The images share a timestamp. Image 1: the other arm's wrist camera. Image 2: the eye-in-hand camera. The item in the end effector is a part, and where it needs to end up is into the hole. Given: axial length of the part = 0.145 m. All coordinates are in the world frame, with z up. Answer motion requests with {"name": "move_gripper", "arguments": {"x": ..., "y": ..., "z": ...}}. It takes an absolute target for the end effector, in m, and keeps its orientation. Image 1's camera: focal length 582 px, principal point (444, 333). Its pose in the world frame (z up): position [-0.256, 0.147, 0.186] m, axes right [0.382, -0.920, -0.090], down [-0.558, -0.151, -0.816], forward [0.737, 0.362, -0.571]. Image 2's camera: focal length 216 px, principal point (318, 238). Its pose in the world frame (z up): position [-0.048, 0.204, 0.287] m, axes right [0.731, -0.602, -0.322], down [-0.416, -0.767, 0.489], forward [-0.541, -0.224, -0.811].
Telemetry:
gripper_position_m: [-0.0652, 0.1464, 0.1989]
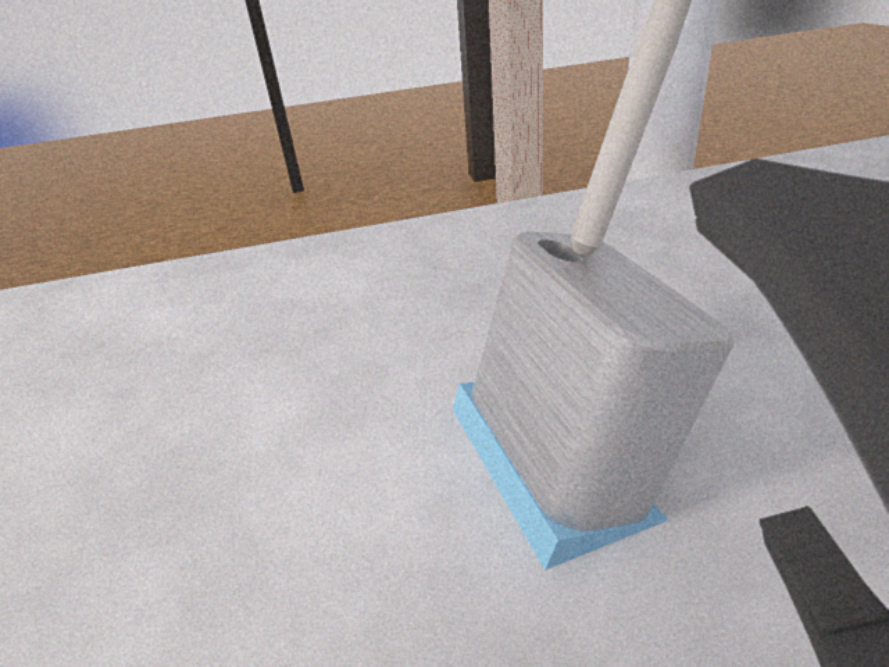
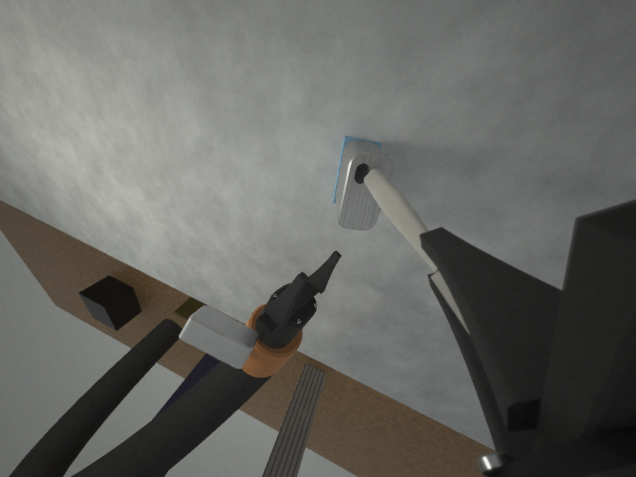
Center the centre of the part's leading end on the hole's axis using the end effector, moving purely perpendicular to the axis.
{"name": "move_gripper", "arguments": {"x": -0.0701, "y": 0.1521, "z": 0.2012}}

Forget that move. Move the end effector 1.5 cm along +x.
{"name": "move_gripper", "arguments": {"x": -0.0502, "y": 0.1464, "z": 0.1989}}
